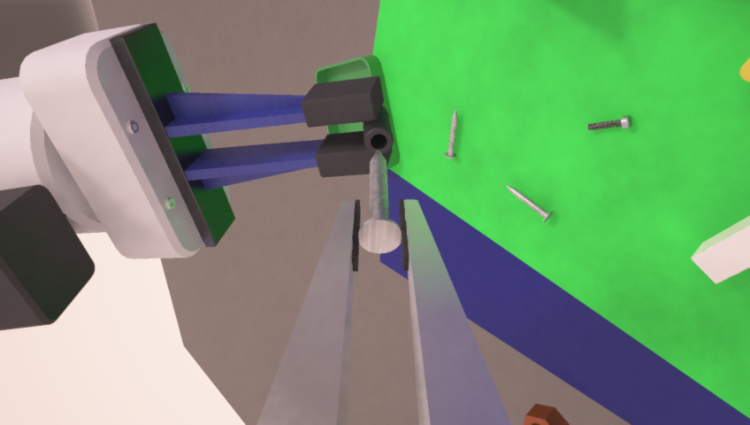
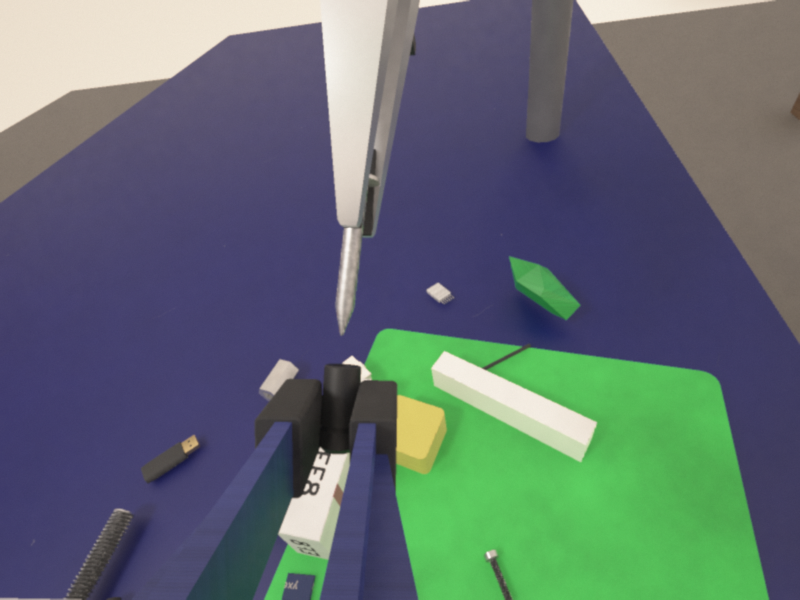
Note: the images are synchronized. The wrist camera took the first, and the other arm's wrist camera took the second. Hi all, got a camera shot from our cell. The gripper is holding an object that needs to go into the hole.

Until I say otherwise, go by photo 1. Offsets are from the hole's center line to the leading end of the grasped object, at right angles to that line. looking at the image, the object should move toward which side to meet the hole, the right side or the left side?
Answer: the right side
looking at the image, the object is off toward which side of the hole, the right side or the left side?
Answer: the left side
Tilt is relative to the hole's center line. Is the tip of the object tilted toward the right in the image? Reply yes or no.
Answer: yes
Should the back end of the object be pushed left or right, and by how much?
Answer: Right, 3°
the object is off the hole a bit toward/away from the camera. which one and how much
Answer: toward, 1 mm
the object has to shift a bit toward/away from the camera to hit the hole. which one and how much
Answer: away, 1 mm
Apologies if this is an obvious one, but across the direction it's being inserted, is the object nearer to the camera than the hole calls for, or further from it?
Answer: nearer
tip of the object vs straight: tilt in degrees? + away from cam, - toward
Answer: -3°
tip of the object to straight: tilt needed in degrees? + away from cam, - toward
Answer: +3°
